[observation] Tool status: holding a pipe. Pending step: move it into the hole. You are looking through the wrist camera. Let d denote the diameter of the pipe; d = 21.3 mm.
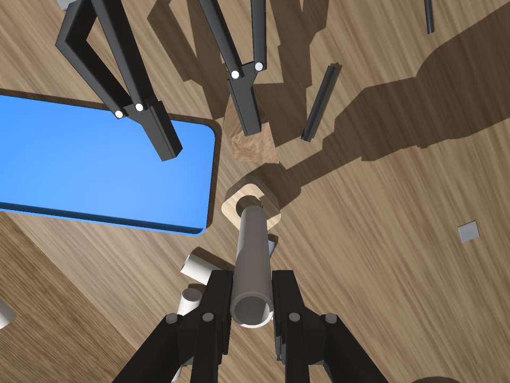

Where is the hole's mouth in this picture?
(249, 208)

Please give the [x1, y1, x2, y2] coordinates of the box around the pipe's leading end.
[241, 205, 266, 228]

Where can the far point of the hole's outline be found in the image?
(248, 220)

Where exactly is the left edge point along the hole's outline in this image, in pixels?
(235, 207)

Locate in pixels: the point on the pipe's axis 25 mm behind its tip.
(253, 229)

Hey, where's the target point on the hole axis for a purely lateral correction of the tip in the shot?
(249, 210)

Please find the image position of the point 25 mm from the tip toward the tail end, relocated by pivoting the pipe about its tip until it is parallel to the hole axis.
(253, 229)

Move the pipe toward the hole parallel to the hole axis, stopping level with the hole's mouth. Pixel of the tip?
(253, 214)

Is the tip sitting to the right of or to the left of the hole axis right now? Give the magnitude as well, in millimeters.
right, 4 mm

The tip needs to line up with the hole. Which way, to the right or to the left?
left

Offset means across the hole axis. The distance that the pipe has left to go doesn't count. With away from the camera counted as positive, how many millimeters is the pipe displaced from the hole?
5 mm

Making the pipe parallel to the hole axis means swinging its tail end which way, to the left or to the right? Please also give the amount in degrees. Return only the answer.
0°

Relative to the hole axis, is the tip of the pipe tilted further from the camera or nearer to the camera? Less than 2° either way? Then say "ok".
ok
